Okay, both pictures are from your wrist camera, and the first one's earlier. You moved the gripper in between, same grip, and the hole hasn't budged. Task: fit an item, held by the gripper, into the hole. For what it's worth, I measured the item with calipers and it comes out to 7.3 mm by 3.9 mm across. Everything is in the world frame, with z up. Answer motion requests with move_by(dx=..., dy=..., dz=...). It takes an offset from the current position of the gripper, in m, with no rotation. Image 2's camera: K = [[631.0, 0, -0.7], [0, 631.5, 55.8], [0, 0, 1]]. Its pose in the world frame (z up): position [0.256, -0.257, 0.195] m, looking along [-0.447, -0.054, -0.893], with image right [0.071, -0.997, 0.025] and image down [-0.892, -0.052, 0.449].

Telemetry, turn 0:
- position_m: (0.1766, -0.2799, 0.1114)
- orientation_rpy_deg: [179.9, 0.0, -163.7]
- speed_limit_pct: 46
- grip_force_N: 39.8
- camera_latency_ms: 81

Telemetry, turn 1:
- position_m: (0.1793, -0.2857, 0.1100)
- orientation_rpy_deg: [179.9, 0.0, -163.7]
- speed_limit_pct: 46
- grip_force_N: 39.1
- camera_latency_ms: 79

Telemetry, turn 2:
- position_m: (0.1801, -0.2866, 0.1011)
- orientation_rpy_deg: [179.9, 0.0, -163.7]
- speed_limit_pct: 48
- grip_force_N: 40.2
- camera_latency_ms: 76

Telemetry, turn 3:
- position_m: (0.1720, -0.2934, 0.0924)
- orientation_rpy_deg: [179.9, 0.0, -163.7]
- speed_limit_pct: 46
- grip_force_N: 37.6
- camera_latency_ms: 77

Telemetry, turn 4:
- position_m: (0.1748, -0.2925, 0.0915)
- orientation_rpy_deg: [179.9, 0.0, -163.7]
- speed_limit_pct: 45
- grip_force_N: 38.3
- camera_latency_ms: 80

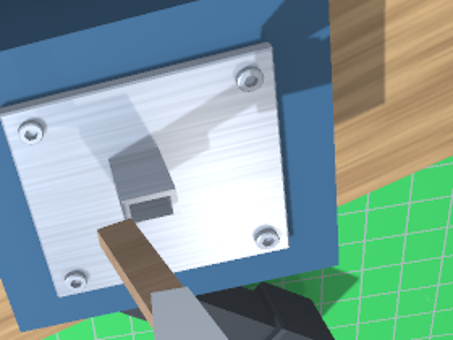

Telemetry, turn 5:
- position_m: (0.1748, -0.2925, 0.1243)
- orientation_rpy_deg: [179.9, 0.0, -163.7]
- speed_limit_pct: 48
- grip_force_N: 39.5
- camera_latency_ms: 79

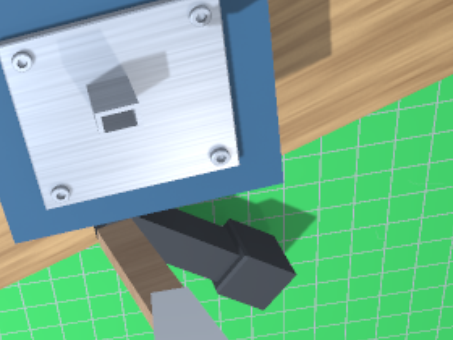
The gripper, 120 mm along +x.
move_by(dx=0.1200, dy=0.0000, dz=0.0000)
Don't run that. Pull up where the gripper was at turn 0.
(0.1766, -0.2799, 0.1114)
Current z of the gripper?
0.1243 m
